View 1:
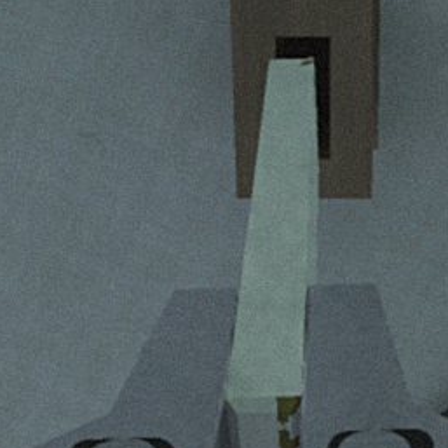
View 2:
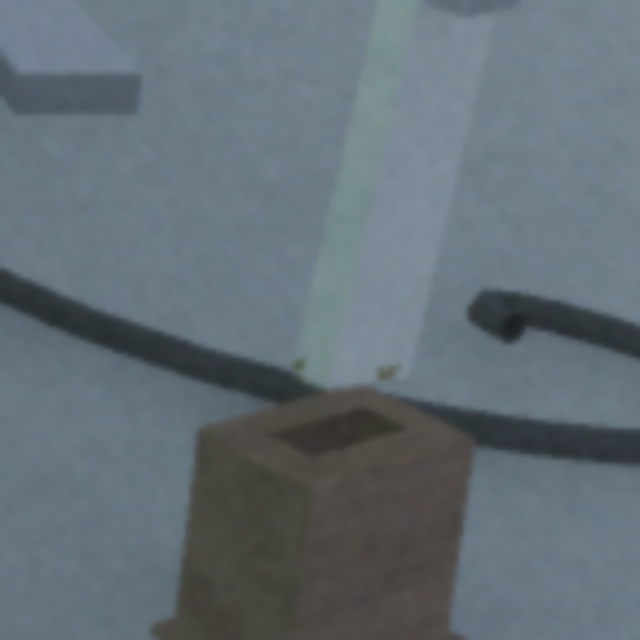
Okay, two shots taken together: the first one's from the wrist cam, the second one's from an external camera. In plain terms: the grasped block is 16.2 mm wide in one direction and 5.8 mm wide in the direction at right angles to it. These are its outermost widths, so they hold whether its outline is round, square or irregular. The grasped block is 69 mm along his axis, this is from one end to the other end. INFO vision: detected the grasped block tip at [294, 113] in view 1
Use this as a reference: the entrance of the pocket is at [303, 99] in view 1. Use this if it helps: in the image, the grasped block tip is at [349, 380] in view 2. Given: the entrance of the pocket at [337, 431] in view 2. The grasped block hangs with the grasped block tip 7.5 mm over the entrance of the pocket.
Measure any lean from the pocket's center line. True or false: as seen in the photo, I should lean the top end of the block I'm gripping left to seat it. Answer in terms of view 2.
True
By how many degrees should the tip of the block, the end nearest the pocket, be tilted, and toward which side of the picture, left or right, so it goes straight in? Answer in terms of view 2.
5.3° to the right
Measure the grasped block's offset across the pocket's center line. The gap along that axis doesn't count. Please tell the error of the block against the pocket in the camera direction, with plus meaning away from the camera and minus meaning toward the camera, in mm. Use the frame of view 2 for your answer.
-0.8 mm
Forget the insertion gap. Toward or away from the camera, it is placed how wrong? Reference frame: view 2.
Too much toward the camera
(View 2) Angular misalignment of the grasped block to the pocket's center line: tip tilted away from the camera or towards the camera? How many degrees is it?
6.5 deg towards
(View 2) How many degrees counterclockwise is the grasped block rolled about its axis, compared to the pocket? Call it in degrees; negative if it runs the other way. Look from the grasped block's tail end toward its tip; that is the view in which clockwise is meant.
1.8
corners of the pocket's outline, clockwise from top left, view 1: [275, 36], [330, 36], [330, 159], [277, 159]
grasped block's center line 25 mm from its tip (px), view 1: [288, 206]
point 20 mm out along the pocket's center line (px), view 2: [357, 287]
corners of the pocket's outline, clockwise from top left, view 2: [266, 434], [363, 406], [408, 428], [310, 457]
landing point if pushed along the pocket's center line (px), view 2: [341, 434]
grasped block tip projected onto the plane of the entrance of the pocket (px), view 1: [296, 97]
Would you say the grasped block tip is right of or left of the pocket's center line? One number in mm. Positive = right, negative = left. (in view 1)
-1.0
